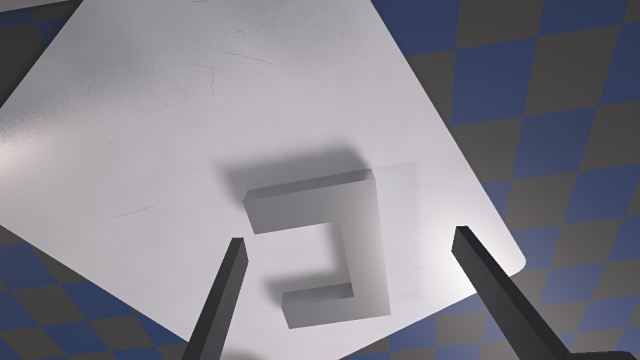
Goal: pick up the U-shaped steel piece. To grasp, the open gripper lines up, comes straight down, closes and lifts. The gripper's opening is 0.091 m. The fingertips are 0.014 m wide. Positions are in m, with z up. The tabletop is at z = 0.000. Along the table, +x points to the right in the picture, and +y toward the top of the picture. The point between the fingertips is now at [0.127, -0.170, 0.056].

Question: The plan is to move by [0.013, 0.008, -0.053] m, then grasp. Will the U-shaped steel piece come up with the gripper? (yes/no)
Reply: no
